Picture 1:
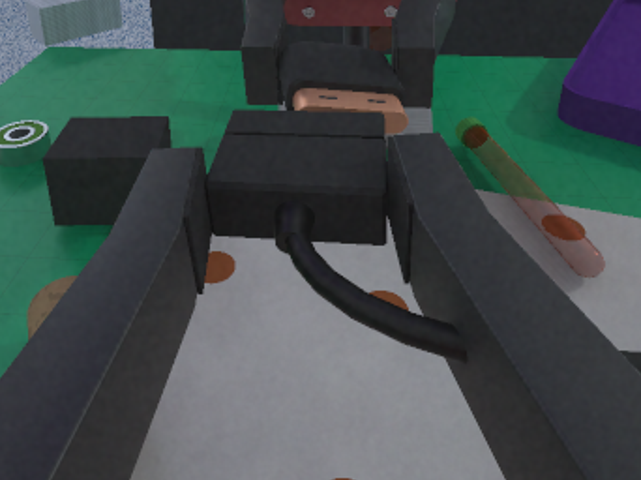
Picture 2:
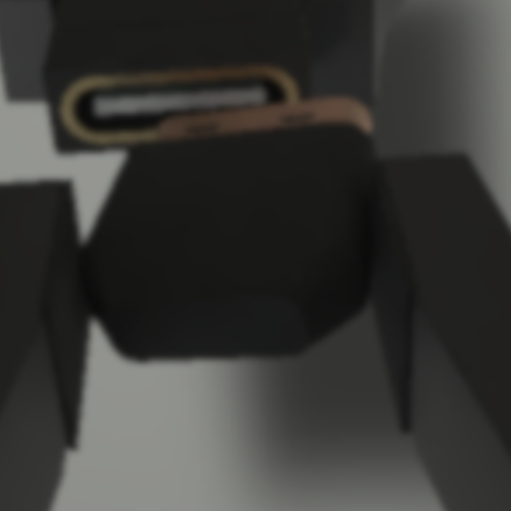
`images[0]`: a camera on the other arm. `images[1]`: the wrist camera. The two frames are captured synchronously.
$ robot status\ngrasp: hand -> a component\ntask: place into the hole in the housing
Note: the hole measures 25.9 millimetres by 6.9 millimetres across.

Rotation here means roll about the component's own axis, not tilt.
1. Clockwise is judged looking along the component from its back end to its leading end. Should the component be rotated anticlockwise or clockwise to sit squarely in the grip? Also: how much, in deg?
Clockwise, 12°
